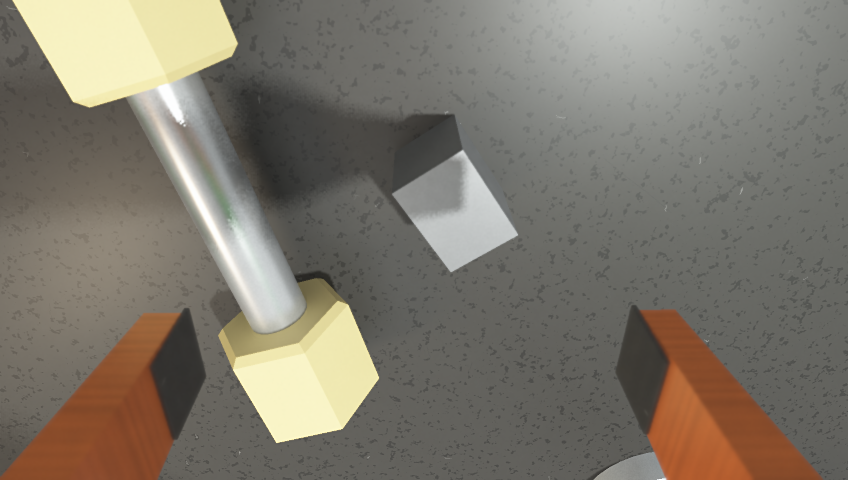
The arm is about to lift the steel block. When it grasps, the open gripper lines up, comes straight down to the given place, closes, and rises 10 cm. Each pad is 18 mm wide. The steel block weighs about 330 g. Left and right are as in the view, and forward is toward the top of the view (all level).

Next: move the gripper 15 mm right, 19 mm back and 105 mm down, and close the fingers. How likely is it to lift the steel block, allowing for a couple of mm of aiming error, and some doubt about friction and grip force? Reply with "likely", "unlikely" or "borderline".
likely

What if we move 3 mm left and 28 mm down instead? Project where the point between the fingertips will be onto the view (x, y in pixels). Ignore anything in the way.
(398, 268)

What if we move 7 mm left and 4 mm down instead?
(381, 328)

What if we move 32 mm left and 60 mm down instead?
(304, 211)
